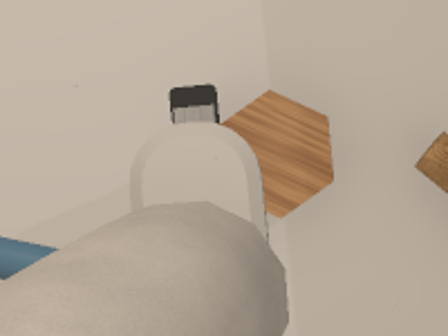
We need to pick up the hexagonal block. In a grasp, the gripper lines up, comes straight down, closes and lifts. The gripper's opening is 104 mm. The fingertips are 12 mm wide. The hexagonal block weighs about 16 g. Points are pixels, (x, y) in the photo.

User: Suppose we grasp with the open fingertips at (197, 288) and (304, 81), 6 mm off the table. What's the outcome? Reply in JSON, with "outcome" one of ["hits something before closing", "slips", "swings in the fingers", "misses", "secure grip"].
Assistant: {"outcome": "secure grip"}
